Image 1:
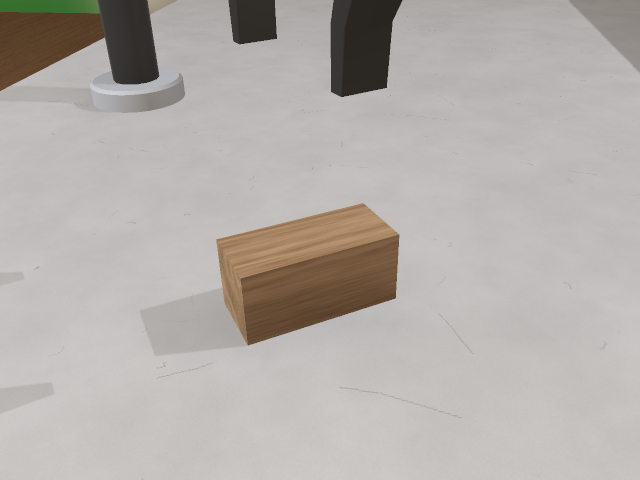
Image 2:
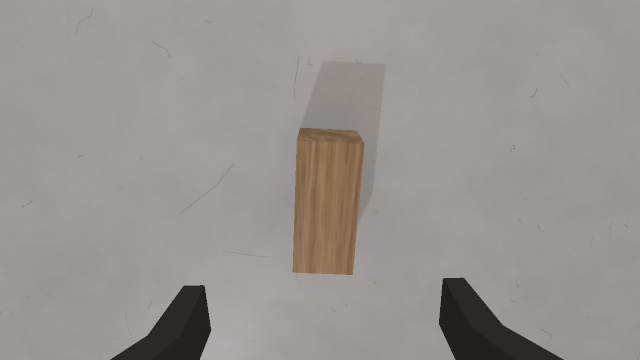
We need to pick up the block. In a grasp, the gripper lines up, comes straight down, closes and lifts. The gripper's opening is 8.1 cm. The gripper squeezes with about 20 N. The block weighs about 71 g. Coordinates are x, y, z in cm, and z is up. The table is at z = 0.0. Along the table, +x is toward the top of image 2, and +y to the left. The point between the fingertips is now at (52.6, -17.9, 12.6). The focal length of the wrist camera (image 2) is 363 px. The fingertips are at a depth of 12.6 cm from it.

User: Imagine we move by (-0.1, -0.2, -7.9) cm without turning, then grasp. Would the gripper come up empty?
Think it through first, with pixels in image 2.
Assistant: Open fingertips: (251, 216) and (397, 212)
Their height above the table: 4.6 cm
Way in: clear.
Between the pads: nothing. They close 0.7 cm short of it.
Answer: Yes

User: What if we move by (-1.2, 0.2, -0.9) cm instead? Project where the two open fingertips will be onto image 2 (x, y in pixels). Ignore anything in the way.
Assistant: (213, 319) and (424, 313)

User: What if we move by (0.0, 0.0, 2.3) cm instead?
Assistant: (185, 359) and (466, 351)
